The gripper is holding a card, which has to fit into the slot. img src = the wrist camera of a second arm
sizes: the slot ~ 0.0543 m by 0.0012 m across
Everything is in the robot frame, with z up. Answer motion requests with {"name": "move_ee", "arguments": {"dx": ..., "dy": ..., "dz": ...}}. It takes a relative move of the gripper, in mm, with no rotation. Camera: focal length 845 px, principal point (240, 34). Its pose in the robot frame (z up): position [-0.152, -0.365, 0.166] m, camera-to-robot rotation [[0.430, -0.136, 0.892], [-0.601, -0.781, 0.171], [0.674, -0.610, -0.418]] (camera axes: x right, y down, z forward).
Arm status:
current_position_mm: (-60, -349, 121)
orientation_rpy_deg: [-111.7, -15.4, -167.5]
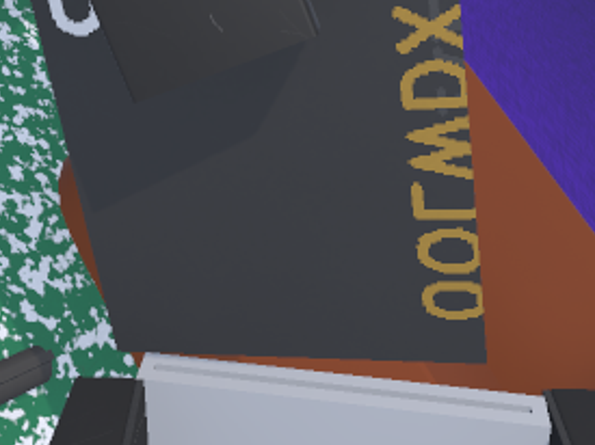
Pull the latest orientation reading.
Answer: [-111.7, -15.4, -167.5]
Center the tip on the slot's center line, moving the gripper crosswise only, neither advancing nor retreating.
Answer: {"name": "move_ee", "arguments": {"dx": 2, "dy": -4, "dz": 5}}
